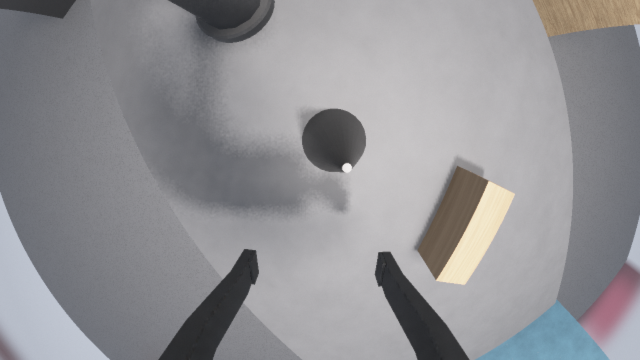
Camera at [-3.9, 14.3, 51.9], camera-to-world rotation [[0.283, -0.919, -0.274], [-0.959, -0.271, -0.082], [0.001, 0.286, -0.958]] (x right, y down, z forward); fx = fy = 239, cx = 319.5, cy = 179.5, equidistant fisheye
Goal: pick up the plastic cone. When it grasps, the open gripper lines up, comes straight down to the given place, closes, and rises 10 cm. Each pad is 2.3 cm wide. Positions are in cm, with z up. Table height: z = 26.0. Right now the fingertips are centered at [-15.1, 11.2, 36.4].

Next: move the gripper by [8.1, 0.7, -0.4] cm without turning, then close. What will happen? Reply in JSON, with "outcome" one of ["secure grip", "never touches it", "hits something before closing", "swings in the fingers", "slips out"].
{"outcome": "secure grip"}

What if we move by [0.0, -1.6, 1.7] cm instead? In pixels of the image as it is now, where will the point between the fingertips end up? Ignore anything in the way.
[337, 282]

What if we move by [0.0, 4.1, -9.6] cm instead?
[283, 204]

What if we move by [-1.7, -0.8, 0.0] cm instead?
[320, 281]

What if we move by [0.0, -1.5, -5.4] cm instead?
[331, 235]
